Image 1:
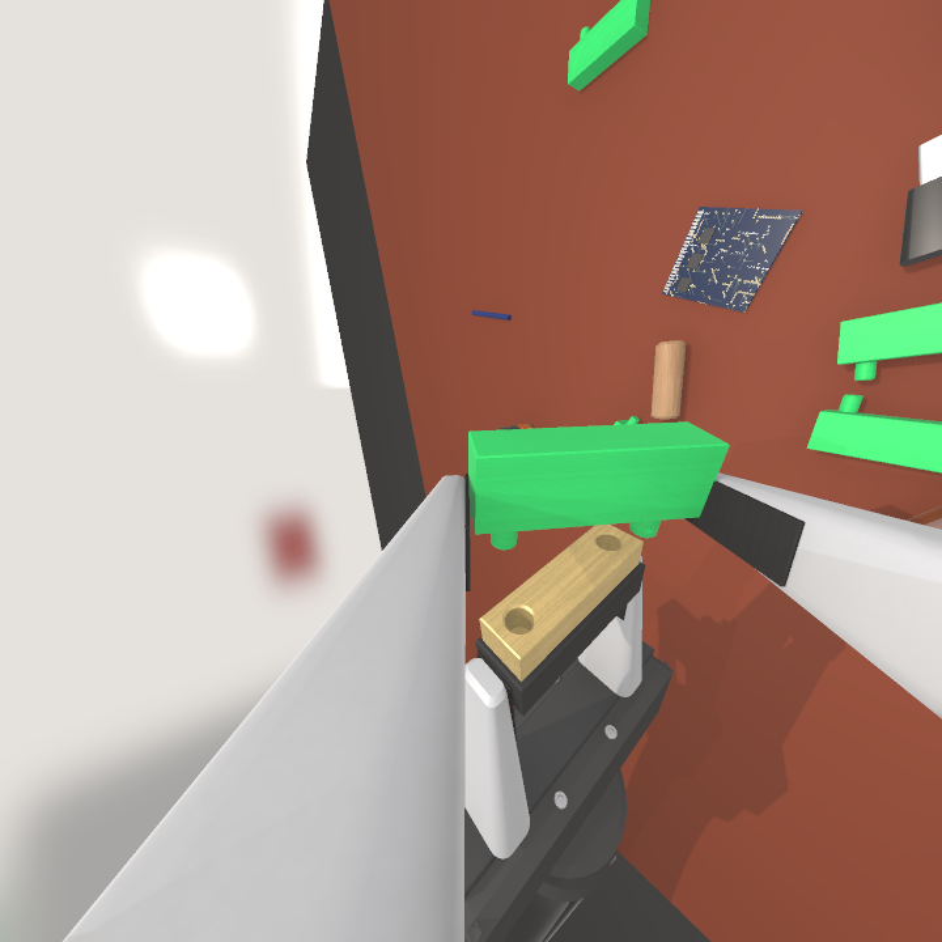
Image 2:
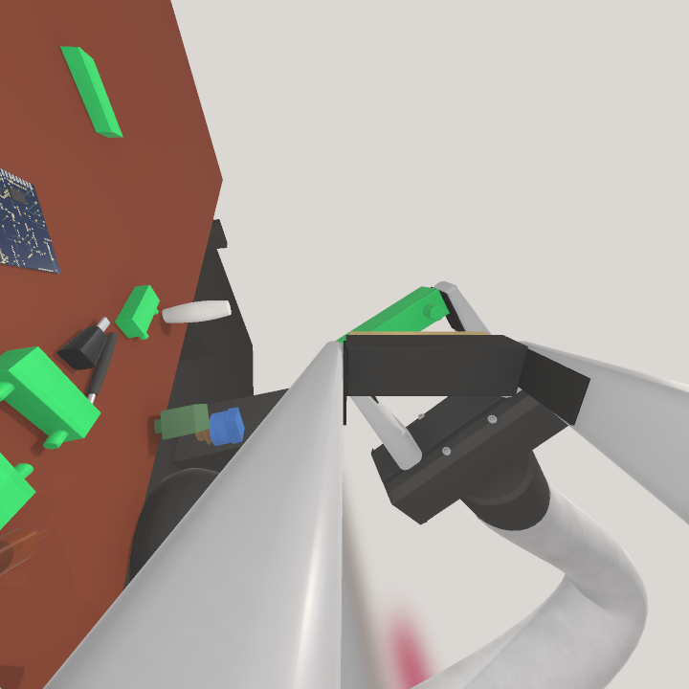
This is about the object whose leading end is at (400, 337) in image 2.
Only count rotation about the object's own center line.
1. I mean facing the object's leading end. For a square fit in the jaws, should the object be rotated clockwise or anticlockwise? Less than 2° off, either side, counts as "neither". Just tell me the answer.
Anticlockwise
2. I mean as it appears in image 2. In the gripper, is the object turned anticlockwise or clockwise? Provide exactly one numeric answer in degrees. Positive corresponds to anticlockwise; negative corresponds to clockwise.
-6
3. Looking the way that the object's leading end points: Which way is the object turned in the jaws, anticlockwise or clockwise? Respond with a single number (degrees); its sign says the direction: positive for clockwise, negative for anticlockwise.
-6
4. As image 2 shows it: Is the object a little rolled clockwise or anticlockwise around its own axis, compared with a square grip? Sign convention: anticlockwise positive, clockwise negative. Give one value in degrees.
-6
